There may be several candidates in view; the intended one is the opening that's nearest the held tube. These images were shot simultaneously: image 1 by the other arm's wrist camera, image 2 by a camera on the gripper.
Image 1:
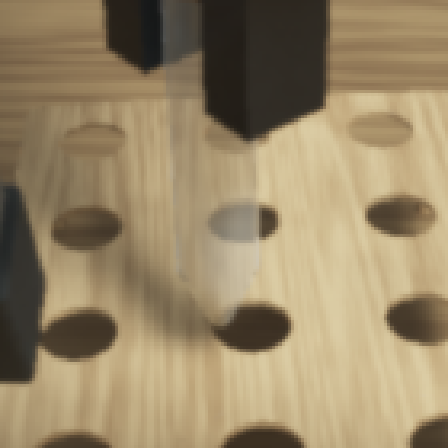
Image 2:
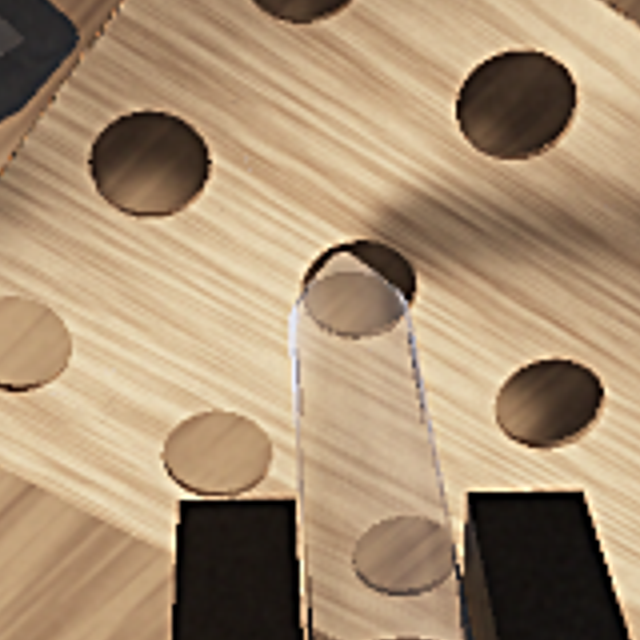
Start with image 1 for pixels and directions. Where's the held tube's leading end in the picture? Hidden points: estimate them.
(219, 319)
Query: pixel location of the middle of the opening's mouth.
(252, 325)
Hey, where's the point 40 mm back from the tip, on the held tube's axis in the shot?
(214, 165)
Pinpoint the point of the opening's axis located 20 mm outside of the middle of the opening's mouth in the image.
(251, 255)
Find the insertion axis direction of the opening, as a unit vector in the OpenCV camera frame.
[0.01, 0.73, 0.68]
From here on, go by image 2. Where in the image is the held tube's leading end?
(342, 264)
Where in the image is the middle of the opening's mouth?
(359, 290)
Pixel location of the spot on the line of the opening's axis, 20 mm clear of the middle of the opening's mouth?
(370, 367)
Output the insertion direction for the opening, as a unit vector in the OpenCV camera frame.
[-0.03, -0.42, 0.91]
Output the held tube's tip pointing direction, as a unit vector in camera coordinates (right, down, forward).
[-0.03, -0.42, 0.91]
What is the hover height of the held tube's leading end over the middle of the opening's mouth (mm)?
10.5 mm
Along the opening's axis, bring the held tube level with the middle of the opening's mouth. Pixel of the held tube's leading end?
(338, 227)
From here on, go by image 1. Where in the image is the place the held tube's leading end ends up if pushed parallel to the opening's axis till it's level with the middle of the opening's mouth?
(221, 355)
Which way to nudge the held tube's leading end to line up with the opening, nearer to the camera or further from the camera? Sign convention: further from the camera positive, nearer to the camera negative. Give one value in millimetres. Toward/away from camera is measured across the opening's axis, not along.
+9.7
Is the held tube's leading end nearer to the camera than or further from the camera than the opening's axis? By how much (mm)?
nearer, 9.7 mm
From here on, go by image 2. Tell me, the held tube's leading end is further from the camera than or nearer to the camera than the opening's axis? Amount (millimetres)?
nearer, 11.8 mm
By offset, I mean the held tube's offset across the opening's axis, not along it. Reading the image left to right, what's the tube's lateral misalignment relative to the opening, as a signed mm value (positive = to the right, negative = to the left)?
-2.0 mm
